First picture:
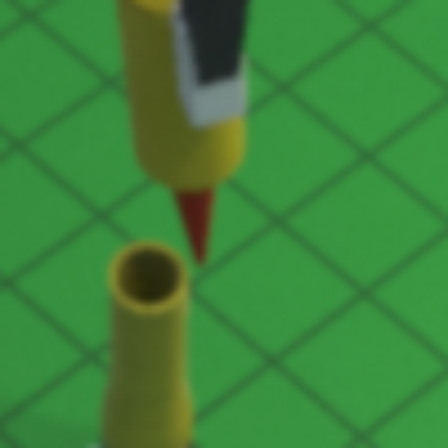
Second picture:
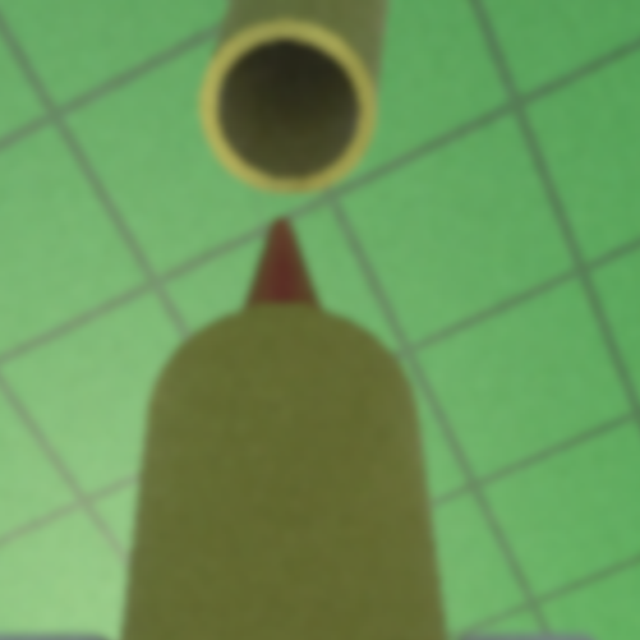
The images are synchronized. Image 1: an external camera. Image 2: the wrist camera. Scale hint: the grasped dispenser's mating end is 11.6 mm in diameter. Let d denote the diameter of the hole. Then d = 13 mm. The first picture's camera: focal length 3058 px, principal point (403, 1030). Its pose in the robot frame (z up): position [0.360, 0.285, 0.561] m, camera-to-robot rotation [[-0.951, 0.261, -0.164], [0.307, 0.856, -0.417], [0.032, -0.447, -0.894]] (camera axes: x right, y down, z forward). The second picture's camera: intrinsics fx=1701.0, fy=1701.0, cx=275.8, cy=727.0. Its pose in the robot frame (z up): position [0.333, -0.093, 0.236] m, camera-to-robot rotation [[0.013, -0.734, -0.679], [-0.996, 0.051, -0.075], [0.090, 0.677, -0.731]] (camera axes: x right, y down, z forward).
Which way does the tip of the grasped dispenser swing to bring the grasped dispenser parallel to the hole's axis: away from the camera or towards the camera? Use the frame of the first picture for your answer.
Away
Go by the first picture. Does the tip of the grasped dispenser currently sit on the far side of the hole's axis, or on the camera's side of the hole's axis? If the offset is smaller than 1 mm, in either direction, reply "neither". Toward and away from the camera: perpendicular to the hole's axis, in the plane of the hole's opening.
Far side
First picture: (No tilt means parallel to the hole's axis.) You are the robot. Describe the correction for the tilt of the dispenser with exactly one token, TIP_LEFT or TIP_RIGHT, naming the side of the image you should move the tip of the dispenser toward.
TIP_LEFT
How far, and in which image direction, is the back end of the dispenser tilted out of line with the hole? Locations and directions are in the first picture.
5° to the left
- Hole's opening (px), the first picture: (148, 276)
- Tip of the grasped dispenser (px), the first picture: (200, 262)
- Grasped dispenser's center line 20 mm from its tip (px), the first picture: (194, 200)
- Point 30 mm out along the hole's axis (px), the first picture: (149, 192)
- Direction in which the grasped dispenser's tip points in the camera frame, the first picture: [-0.01, 0.35, 0.94]
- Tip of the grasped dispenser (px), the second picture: (281, 228)
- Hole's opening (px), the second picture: (287, 110)
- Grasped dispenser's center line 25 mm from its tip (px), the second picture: (282, 355)
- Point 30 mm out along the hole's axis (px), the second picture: (253, 273)
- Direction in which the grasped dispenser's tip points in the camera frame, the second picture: [0.00, -0.64, 0.77]
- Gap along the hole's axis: 1 mm
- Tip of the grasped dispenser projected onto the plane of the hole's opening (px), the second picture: (282, 221)
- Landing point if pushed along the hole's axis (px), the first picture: (200, 266)
